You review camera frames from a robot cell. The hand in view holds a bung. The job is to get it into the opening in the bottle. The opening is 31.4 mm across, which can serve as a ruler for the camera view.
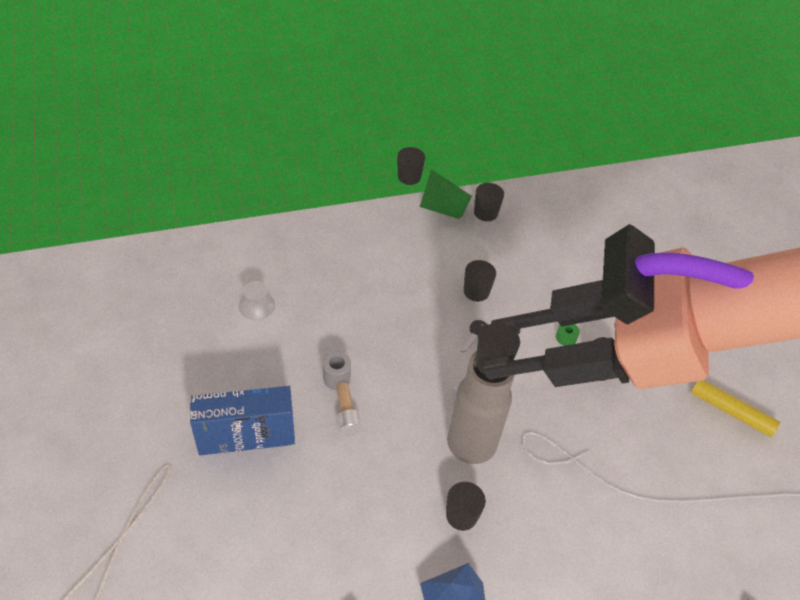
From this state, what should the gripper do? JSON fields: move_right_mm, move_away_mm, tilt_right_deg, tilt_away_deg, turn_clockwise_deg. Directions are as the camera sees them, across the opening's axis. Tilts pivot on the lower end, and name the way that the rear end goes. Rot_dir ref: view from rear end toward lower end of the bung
{"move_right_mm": -0.1, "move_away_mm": 0.0, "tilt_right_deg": 0, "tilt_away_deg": 0, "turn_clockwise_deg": 0}
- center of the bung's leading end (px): (493, 363)
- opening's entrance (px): (492, 366)
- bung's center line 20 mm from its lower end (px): (497, 348)
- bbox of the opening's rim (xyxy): [472, 350, 511, 383]
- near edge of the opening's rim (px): (488, 382)
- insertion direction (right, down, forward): [-0.06, 0.62, 0.78]
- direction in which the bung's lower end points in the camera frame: [-0.06, 0.62, 0.78]
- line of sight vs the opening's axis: 35°
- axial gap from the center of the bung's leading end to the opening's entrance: 5.1 mm
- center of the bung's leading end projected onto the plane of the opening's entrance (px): (492, 366)
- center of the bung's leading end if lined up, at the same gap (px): (493, 363)
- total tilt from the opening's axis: 0°
